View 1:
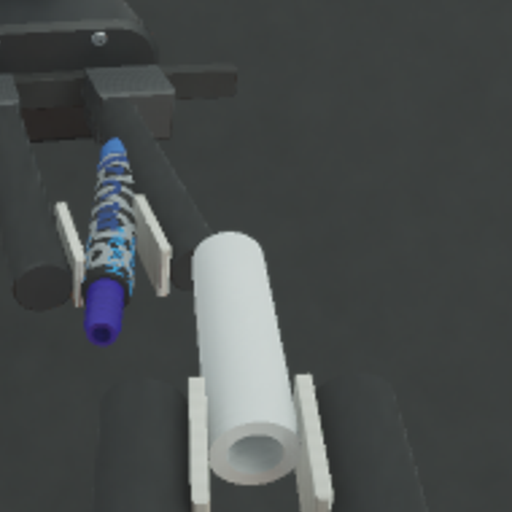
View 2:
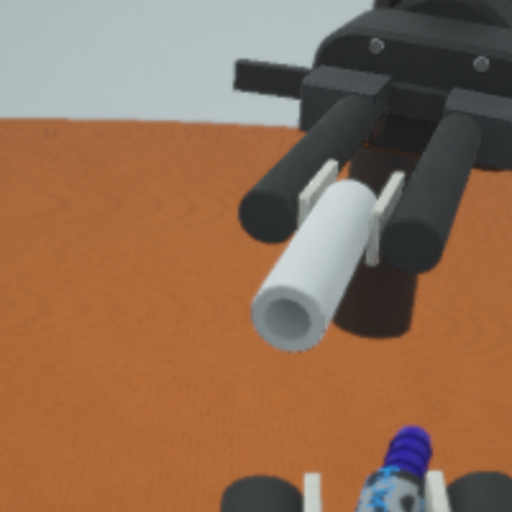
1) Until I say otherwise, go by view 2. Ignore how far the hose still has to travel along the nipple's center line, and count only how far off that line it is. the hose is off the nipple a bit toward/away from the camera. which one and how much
toward, 11.9 mm
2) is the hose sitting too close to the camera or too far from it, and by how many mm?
too close to the camera, 11.9 mm
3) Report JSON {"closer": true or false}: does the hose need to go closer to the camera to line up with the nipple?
{"closer": false}
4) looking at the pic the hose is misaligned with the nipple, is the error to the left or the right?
to the left
